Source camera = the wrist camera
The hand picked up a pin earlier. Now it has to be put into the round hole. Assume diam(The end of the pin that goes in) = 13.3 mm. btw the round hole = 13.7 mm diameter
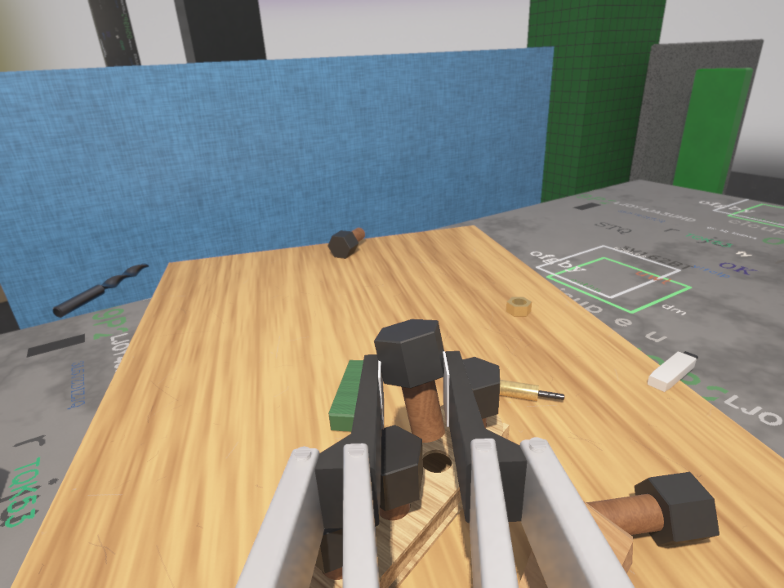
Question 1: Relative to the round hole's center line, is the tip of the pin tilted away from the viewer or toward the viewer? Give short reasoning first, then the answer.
If it were straight, the pin would be seen about 48° from end-on
It's seen about 60° from end-on
Its rear end leans 60 - 48 = 12° away from the viewer, so its tip points toward the viewer
Answer: toward
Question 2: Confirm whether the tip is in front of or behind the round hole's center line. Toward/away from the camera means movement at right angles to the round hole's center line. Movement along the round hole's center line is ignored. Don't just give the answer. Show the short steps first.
Tip at [428, 433], round hole at [436, 461]
Gap along the axis ≈ 25.4 mm
Pushed straight in, it lands at [429, 480]
Its miss has a component of 19.2 px toward the viewer
Scale that way ≈ 1.77 px/mm
Offset = 19.2 / 1.77 = 10.8 mm
Answer: in front
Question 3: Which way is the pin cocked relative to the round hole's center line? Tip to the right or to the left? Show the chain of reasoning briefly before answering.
Tip at [428, 433]
30 mm back along its center line: [413, 363]
If it were straight, that would be at [427, 370]
The difference has a component of 14.1 px to the left
At about 2.66 px/mm, that's 14.1 / 2.66 = 5.3 mm
Its rear end leans asin(5.3 / 30) = 10° that way, so its tip points to the right
Answer: right
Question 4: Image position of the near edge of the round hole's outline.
[436, 472]
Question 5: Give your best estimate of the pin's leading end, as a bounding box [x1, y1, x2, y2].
[412, 424, 445, 442]
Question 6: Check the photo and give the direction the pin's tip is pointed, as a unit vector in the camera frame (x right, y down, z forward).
[0.21, 0.95, 0.23]
